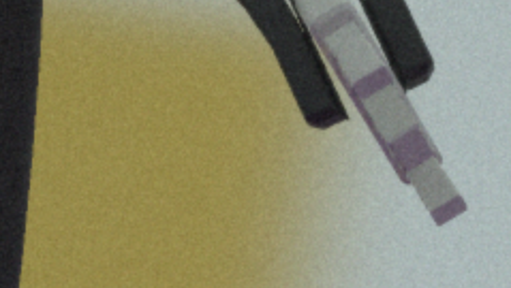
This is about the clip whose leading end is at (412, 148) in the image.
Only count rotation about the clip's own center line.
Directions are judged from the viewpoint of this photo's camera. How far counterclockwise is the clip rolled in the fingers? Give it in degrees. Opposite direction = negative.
5.6
